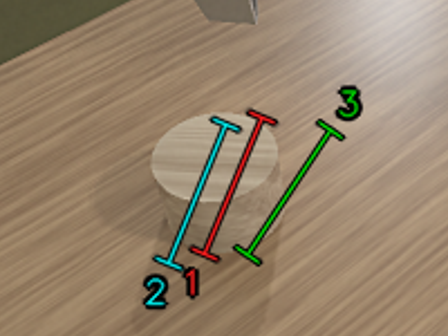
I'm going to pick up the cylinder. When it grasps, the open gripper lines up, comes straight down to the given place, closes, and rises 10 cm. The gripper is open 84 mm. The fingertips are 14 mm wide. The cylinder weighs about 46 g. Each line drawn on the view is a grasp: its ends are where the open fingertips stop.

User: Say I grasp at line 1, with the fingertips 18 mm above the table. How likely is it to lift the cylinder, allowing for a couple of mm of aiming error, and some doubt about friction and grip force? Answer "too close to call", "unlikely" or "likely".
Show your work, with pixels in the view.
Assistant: Open fingertips: [204, 254] and [262, 117]
Way in: clear.
The fingers overlap it by 16 mm from their tips.
Width at the pads: 53 mm
Once gripped, the pads press on it head-on.
Weight: about 46 g
Center of mass: [220, 182], 7 mm horizontally from the middle of where it's gripped
The pads can hold that.
Answer: likely
